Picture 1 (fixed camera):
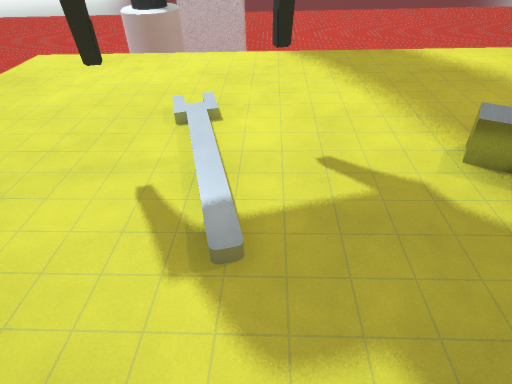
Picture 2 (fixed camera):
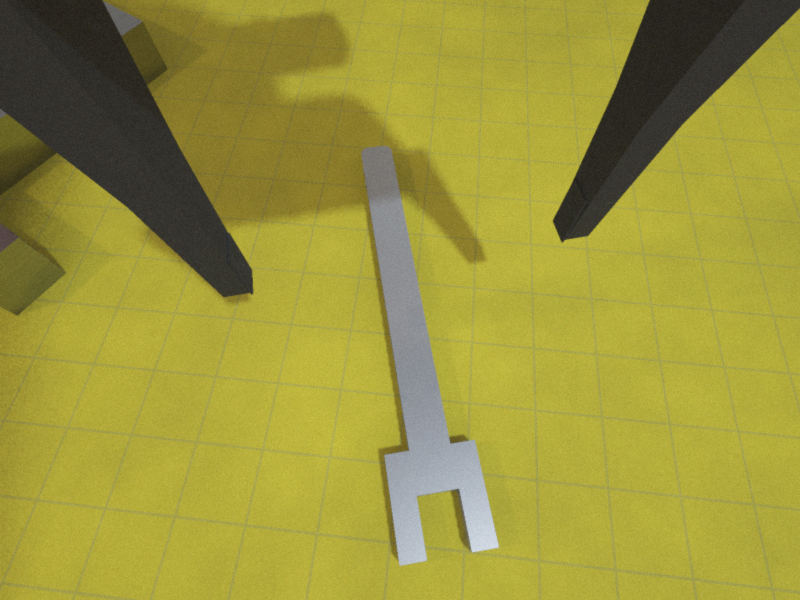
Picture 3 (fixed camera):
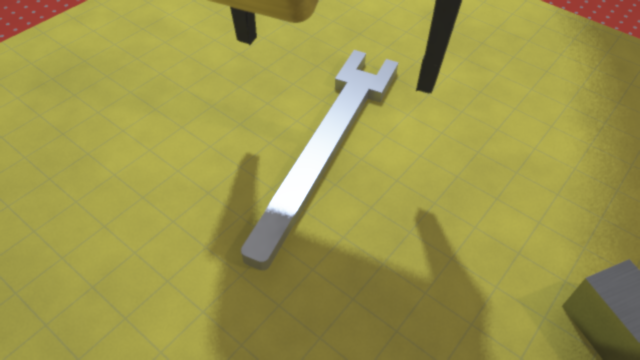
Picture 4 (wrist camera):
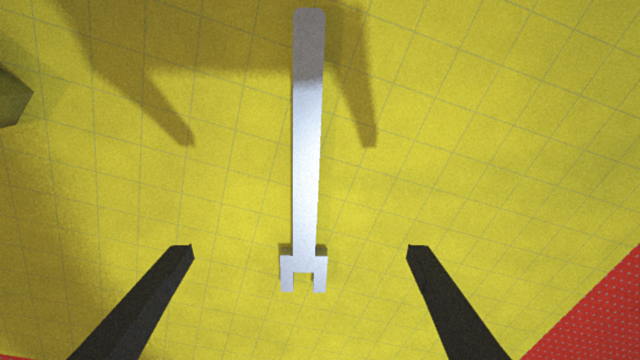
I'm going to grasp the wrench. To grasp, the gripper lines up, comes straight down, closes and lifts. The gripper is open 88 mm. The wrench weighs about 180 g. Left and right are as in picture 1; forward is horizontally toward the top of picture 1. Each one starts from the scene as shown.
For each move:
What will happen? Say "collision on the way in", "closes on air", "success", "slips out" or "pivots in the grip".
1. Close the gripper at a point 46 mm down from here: closes on air
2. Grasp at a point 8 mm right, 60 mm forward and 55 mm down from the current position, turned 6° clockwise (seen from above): success
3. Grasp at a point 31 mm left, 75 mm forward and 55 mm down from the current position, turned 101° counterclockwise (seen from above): collision on the way in
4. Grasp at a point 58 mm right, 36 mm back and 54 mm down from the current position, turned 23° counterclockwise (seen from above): collision on the way in
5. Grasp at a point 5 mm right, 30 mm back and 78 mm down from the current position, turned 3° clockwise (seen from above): collision on the way in
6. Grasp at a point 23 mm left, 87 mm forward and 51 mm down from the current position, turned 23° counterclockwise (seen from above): closes on air
